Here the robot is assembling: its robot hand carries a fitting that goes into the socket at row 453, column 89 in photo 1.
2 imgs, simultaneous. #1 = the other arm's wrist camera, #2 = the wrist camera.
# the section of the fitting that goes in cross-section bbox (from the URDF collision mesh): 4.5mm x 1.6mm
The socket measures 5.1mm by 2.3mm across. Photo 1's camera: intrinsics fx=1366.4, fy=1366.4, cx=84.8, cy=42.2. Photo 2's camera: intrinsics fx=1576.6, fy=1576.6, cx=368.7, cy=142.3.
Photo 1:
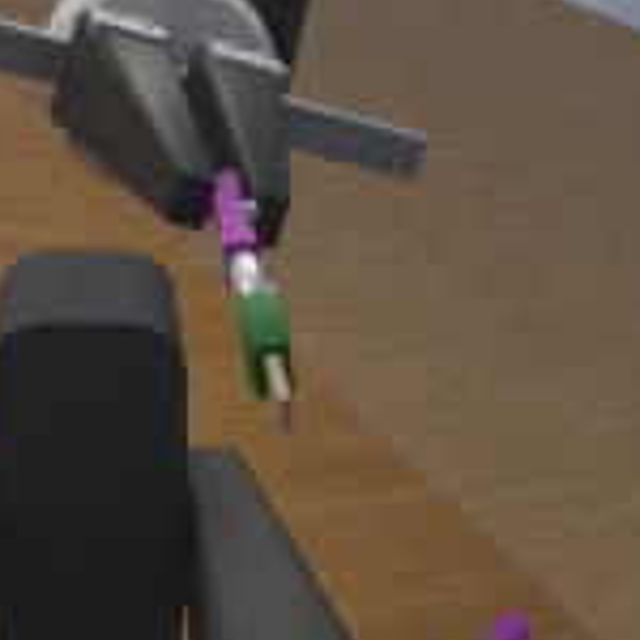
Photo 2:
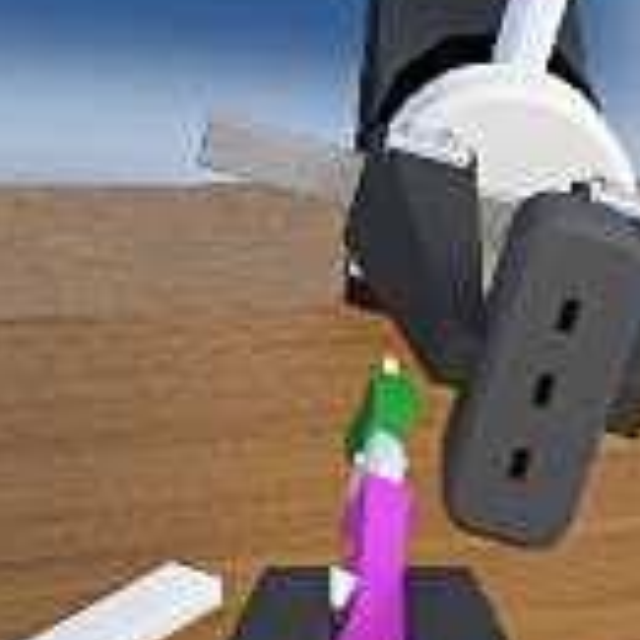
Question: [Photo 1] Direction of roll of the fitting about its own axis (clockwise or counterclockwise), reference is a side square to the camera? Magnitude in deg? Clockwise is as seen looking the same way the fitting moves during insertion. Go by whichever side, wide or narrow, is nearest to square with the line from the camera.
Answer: Hard to tell from this view: somewhere between 3° clockwise and 26° counterclockwise. A closer look or another angle would help.
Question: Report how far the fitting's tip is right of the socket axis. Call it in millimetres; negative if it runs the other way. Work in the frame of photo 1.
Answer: 24
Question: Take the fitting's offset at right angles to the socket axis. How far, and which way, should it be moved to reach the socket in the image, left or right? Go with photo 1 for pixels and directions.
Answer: 24 mm left
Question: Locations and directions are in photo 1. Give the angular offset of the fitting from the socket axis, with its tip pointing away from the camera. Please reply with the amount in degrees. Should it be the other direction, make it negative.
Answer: 0
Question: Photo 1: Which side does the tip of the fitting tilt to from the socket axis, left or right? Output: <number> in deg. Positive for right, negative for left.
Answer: 0
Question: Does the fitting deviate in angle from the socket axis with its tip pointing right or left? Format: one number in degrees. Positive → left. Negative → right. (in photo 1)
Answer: 0
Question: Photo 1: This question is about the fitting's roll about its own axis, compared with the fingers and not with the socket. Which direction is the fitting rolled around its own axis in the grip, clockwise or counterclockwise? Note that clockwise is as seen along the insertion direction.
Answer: Clockwise
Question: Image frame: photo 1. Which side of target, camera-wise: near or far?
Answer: Far.
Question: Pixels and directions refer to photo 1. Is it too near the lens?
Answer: No
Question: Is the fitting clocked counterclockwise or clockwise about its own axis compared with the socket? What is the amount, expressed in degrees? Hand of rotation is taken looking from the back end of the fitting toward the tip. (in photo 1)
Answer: Hard to tell from this view: probably between 30° clockwise and 1° clockwise. A closer look or another angle would help.
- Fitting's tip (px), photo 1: (285, 414)
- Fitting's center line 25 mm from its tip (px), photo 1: (260, 325)
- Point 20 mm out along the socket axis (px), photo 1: (89, 372)
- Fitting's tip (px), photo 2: (384, 371)
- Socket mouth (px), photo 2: (543, 391)
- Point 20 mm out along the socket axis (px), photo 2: (554, 442)
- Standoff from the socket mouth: 10 mm
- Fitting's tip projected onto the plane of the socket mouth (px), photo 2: (385, 349)
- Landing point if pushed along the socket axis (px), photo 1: (297, 456)
